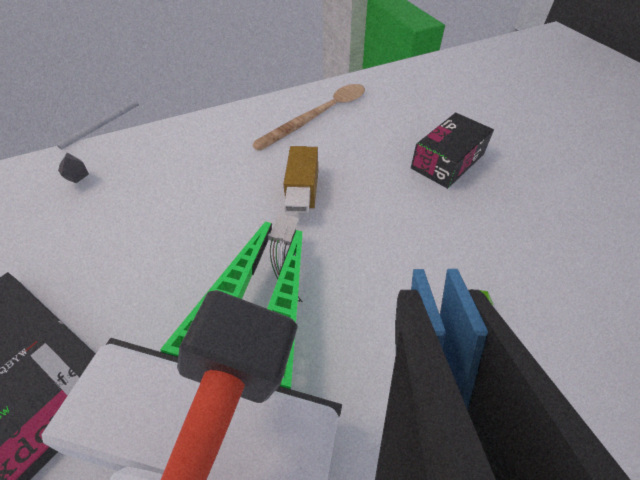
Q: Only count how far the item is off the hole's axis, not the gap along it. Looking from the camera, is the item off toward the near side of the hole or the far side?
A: Near side
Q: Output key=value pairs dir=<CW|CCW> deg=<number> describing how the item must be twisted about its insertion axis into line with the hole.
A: dir=CCW deg=9
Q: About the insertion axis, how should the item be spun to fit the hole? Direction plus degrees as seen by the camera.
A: CCW 9°
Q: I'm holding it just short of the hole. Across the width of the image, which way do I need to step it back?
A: To the right.
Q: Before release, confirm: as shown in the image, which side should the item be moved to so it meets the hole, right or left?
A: Right
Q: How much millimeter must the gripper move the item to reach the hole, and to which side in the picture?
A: 4.7 mm to the right
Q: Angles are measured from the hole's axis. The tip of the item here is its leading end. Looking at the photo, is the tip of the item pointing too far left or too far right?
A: It's pointing too far right.
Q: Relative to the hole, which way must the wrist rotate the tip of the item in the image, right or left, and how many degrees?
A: Left, 10 degrees
